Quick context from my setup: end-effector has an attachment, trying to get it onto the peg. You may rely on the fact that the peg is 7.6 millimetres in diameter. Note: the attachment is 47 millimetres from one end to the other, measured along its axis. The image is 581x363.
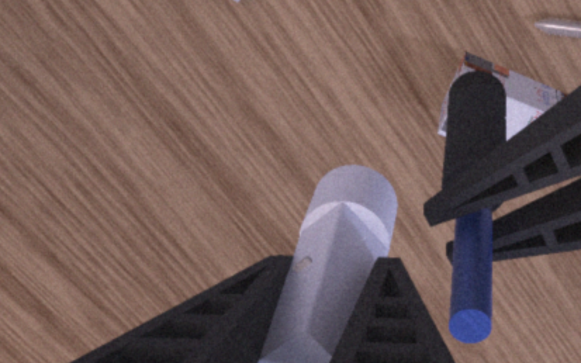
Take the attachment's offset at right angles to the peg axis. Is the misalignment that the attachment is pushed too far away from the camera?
No

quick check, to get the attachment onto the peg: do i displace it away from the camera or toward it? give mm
away from the camera, 23 mm

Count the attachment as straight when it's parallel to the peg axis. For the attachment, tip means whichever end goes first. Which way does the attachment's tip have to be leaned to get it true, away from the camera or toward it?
Toward

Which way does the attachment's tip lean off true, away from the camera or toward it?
Away

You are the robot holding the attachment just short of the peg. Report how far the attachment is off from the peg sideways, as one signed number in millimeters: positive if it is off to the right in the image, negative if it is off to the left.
-21 mm
